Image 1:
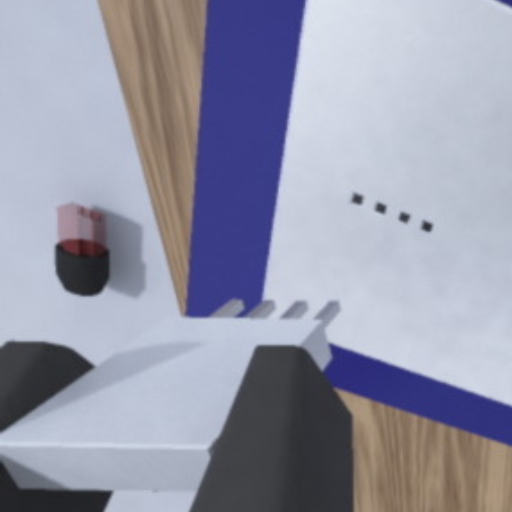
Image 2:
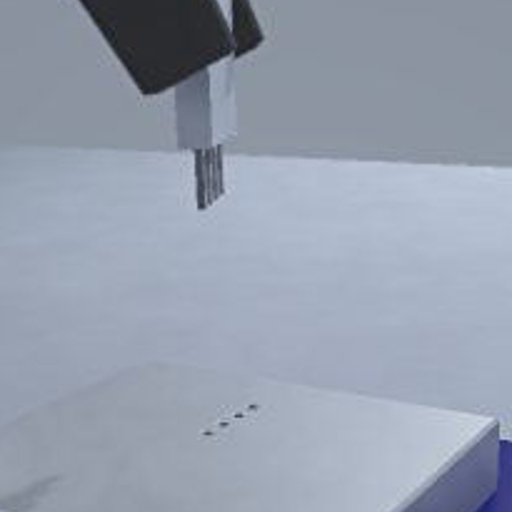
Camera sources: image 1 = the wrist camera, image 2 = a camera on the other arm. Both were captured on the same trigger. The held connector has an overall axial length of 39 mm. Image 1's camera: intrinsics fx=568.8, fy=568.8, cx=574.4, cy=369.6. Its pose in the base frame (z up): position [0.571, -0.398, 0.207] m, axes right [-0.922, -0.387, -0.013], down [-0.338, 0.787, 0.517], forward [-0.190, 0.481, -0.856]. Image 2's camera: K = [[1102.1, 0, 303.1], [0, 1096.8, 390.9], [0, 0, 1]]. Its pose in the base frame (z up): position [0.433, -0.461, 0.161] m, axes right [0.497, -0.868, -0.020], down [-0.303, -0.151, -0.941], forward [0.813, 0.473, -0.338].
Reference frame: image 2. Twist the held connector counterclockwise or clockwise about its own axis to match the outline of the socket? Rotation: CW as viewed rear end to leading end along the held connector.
Clockwise
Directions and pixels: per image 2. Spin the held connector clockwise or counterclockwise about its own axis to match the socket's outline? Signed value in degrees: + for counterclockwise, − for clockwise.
-22
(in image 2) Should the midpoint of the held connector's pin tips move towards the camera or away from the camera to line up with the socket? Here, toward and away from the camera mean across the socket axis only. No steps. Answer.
Towards
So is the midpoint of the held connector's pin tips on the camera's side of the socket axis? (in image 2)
No
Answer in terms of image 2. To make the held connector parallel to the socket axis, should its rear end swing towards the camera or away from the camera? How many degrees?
0°
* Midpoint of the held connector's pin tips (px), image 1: [286, 304]
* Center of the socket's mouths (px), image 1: [392, 213]
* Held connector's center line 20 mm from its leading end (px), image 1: [215, 371]
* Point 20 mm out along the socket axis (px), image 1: [361, 244]
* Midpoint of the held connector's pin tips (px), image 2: [211, 201]
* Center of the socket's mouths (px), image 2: [230, 418]
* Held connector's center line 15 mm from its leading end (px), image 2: [207, 117]
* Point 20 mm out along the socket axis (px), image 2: [226, 317]
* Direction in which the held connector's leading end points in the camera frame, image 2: [0.02, 0.94, 0.34]
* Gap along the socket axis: 40.6 mm
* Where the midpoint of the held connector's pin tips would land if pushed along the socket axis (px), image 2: [221, 408]
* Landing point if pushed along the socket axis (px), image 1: [370, 226]
